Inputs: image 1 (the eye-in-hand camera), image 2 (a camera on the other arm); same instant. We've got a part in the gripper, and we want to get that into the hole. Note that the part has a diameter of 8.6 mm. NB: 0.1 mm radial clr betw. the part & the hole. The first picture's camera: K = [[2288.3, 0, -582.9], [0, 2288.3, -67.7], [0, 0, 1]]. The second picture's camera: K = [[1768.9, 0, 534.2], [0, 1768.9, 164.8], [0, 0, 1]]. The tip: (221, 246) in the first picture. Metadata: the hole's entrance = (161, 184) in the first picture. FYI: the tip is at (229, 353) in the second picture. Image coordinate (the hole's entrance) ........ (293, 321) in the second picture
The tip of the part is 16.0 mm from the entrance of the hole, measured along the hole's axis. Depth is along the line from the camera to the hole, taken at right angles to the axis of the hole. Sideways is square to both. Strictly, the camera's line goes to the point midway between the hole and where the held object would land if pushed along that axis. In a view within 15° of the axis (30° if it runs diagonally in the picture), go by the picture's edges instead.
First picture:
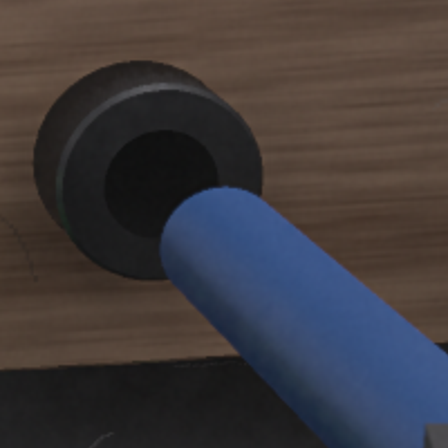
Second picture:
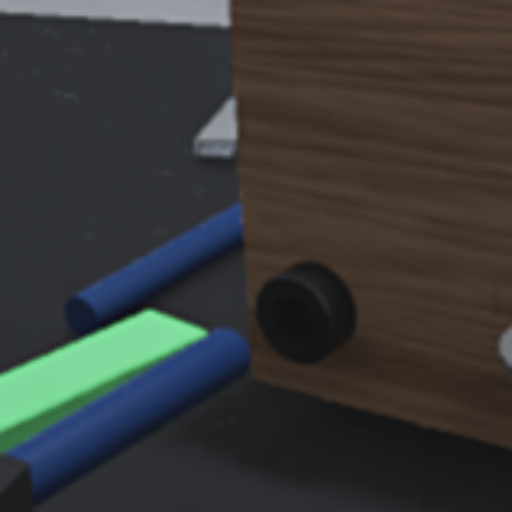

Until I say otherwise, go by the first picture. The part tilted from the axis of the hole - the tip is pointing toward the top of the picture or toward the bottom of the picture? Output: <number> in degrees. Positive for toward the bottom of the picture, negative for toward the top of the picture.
1
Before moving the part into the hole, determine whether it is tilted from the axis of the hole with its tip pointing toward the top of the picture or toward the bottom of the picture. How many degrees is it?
down, 1 degree
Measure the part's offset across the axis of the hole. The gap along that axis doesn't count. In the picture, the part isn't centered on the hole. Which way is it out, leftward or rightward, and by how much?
Leftward, 0.9 mm
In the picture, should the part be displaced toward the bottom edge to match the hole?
Yes
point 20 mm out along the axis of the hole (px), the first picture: (253, 276)
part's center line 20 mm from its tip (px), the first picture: (332, 350)
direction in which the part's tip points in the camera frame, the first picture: [0.00, -0.19, 0.98]
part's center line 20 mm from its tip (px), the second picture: (146, 403)
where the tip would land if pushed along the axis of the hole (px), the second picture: (288, 315)
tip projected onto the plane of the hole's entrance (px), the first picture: (150, 175)
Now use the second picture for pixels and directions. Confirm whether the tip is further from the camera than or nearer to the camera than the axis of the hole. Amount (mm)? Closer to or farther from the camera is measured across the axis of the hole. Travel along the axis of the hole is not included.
further, 0.2 mm
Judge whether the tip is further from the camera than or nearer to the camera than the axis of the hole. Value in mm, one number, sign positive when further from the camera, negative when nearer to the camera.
0.2
